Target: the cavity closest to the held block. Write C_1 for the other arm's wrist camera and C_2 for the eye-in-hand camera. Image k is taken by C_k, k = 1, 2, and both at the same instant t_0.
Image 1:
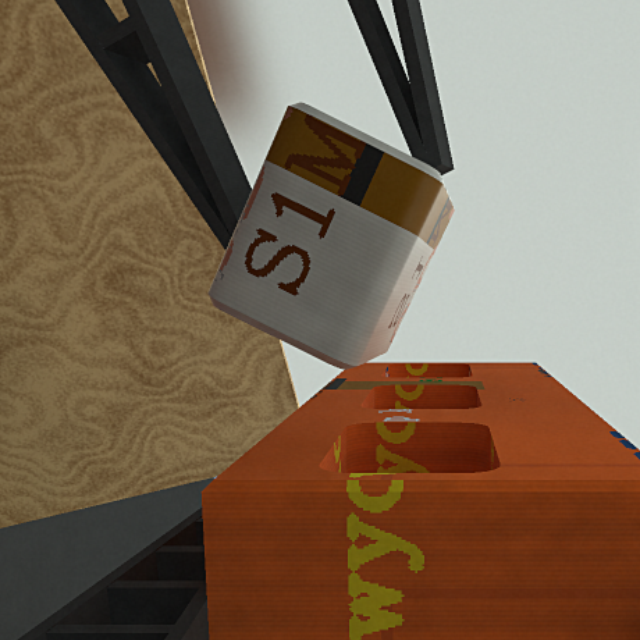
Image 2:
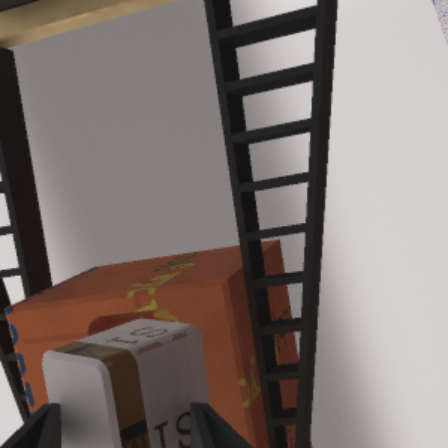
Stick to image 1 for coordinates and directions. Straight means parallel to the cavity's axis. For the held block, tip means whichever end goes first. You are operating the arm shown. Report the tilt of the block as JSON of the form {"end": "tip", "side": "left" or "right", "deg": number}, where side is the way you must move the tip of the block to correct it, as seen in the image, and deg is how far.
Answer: {"end": "tip", "side": "right", "deg": 26}
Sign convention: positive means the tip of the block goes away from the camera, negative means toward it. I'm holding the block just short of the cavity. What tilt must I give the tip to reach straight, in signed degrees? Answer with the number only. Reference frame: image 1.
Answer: -4
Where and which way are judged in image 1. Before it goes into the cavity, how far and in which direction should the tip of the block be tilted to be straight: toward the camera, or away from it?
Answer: 4° toward the camera
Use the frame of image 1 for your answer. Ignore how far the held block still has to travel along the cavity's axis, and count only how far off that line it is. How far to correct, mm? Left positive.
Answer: -13 mm
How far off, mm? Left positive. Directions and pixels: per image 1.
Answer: 13 mm
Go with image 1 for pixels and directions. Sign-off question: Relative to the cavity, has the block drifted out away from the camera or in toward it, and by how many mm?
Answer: In toward the camera, 1 mm
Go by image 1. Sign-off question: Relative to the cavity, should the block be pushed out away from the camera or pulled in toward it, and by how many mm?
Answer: Out away from the camera, 1 mm
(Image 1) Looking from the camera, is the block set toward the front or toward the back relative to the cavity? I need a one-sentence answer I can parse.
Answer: It is set toward the front.
